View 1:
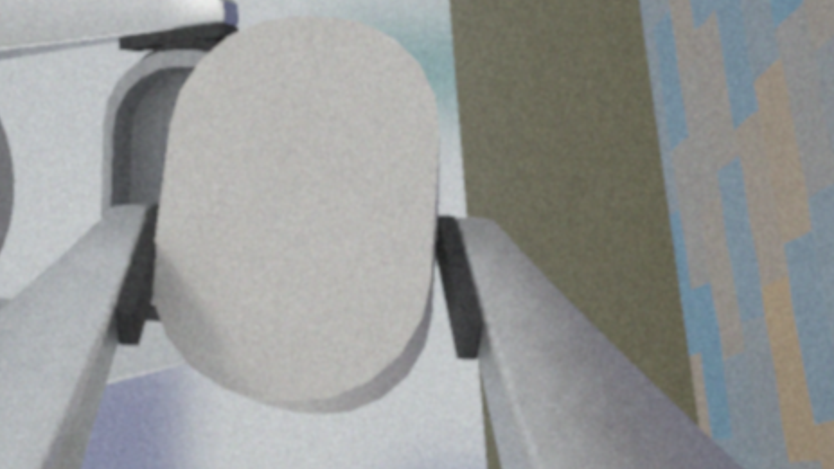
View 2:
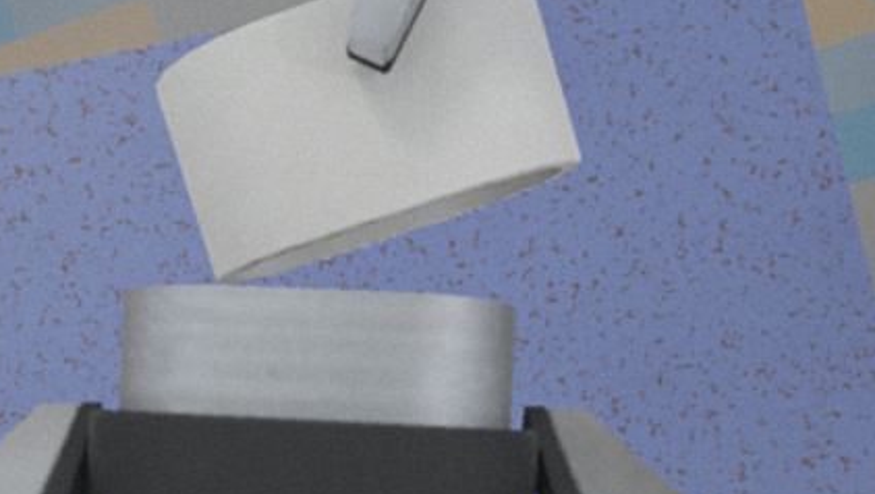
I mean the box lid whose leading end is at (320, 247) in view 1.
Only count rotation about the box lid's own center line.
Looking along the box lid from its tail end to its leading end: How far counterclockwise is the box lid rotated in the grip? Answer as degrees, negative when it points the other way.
-3
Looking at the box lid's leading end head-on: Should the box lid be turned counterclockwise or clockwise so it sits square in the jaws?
Clockwise
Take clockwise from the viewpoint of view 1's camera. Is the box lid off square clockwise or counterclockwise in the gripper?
Clockwise
